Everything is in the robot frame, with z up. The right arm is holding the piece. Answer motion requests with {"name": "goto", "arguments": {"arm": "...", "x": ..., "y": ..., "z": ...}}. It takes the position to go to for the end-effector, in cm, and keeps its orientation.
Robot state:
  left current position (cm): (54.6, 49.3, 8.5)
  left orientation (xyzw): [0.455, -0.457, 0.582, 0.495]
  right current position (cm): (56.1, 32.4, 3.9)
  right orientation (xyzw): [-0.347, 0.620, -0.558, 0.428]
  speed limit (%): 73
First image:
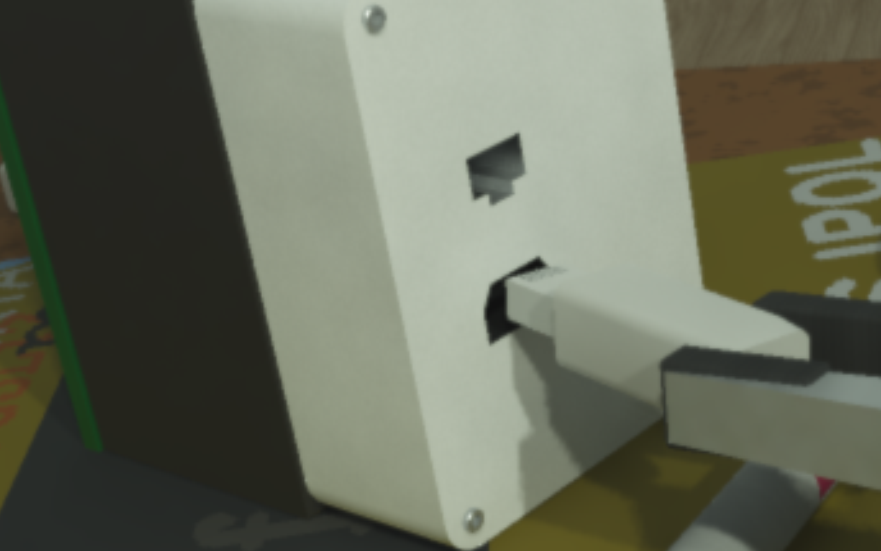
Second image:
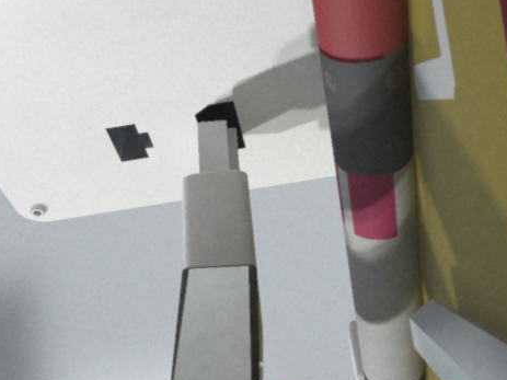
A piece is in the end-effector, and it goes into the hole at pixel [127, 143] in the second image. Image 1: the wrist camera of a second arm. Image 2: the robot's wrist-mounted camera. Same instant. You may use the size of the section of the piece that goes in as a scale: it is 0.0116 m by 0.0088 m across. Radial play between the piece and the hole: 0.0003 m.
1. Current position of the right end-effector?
(56.1, 32.4, 3.9)

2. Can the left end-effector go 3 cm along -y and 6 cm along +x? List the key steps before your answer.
Now at (54.6, 49.3, 8.5)
Move by (6.0, -3.0, 0.0)
x: 54.6 + 6.0 = 60.6
y: 49.3 - 3.0 = 46.3
z: 8.5 + 0.0 = 8.5
=> {"name": "goto", "arguments": {"arm": "left", "x": 60.6, "y": 46.3, "z": 8.5}}
